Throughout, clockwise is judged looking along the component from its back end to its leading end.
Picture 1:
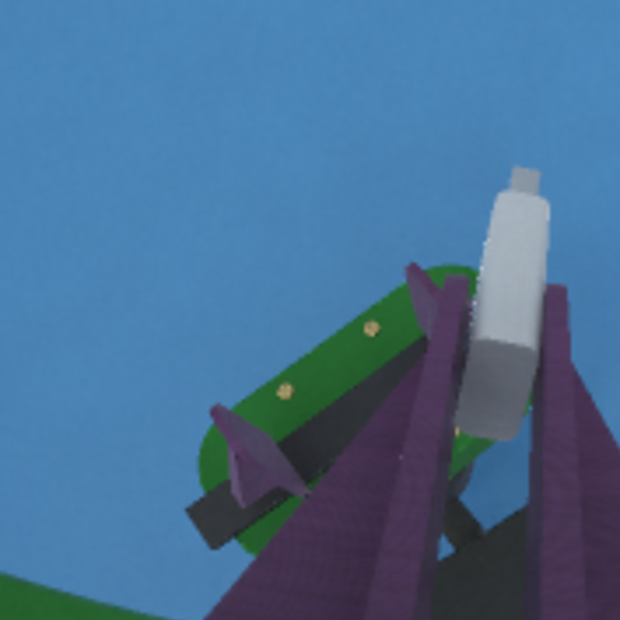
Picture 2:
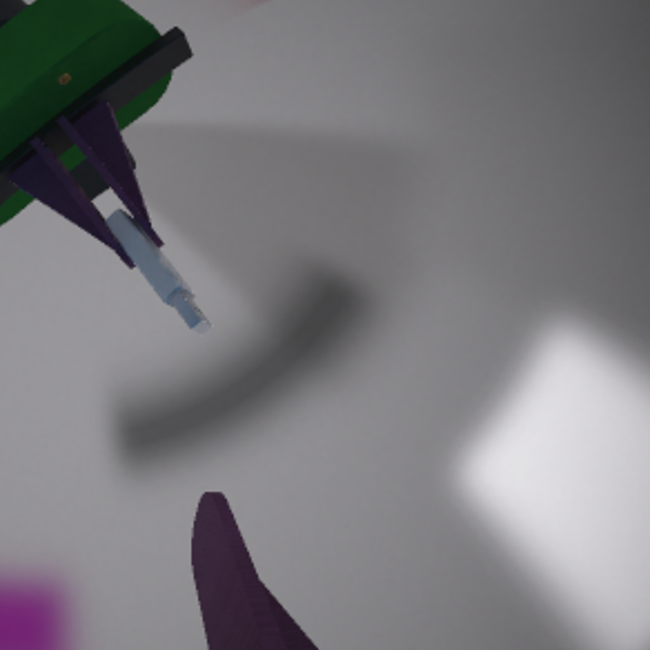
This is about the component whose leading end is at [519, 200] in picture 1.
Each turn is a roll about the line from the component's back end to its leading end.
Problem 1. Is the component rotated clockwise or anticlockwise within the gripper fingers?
clockwise
